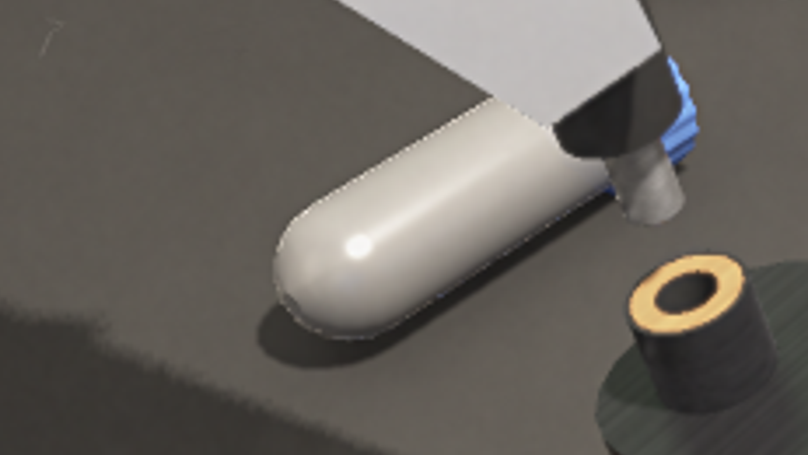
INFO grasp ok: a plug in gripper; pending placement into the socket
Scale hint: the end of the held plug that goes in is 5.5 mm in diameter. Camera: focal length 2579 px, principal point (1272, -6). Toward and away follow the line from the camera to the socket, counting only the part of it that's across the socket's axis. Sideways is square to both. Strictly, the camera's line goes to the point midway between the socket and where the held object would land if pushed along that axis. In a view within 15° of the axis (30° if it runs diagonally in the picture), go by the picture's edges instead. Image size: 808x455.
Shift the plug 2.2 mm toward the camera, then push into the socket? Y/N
Yes. It's already straight, so go ahead.
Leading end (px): (657, 213)
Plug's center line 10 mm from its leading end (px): (623, 128)
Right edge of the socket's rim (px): (718, 280)
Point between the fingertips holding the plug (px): (578, 33)
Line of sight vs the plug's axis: 56°
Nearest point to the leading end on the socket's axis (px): (660, 227)
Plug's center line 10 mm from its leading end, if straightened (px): (623, 128)
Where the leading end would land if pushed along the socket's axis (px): (683, 279)
